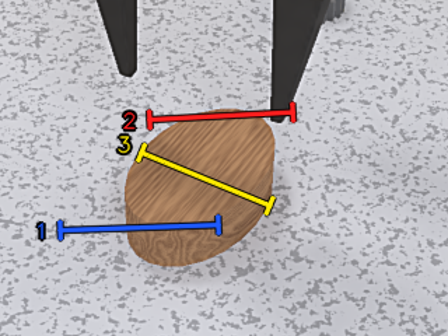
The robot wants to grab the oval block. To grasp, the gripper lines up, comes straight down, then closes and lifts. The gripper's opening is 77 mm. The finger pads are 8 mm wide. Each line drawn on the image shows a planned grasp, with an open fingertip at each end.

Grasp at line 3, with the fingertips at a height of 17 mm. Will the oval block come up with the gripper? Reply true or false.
true
